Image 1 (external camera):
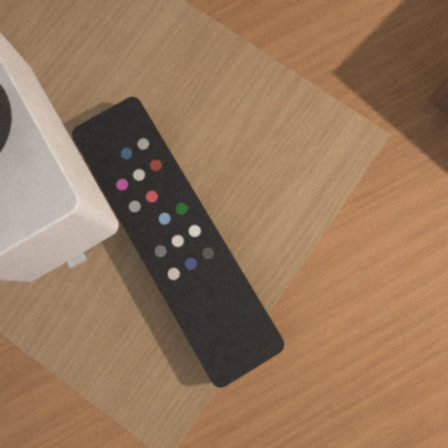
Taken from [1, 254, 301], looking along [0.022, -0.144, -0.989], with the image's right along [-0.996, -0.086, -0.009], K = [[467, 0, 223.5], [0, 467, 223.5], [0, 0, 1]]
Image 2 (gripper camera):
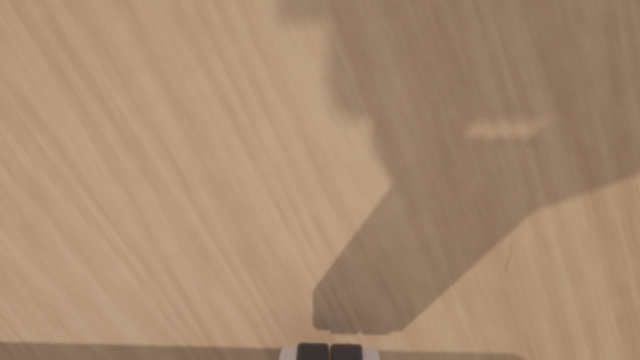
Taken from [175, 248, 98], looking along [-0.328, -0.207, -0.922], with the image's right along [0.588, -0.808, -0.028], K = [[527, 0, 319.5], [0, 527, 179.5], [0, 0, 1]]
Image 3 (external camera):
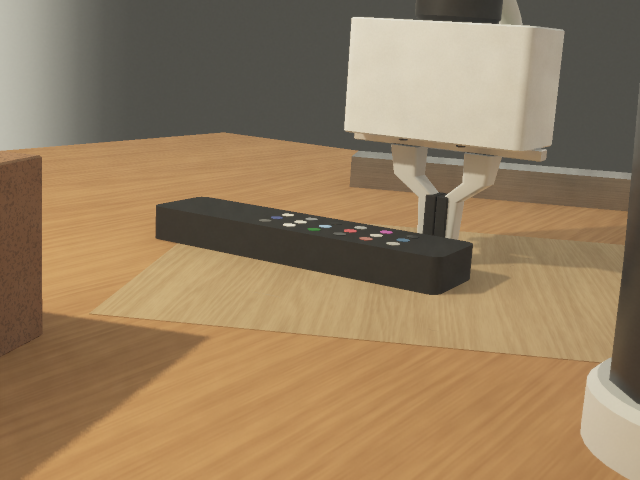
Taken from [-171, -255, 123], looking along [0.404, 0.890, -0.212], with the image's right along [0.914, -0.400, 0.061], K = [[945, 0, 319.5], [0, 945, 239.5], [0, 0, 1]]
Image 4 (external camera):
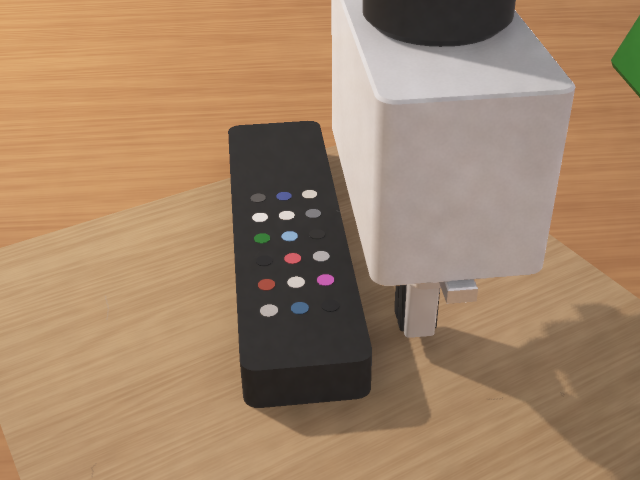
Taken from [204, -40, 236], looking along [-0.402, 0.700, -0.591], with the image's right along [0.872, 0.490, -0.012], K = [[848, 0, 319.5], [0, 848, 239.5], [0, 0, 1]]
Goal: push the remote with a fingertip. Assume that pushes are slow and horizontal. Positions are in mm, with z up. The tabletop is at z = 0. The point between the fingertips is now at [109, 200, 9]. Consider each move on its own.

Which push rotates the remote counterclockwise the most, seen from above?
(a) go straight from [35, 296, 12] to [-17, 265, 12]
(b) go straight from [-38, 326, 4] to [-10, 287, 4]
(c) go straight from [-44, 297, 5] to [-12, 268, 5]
(a)

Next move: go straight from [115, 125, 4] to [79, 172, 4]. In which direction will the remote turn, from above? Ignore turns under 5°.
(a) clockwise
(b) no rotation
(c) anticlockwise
b

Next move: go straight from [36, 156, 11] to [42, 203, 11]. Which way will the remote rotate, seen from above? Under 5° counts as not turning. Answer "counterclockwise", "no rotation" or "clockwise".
counterclockwise

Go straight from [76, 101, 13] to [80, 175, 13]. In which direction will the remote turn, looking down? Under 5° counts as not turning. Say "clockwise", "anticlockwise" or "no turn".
anticlockwise

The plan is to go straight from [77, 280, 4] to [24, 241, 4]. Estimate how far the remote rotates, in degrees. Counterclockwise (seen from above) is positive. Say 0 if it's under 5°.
17

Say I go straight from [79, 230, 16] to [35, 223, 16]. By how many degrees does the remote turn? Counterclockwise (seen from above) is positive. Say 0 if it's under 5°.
0

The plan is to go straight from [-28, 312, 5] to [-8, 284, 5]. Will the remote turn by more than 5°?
No.

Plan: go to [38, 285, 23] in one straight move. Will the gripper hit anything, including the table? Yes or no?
No

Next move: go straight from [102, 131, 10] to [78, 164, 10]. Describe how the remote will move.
It slides along with almost no turn.

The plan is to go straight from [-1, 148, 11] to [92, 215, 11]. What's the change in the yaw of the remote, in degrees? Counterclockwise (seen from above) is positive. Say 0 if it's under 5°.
40

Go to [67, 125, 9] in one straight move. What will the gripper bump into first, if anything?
The remote

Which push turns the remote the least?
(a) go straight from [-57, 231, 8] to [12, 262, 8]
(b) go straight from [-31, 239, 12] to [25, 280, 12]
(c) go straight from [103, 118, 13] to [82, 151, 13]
(c)

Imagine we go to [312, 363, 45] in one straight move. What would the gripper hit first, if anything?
Nothing
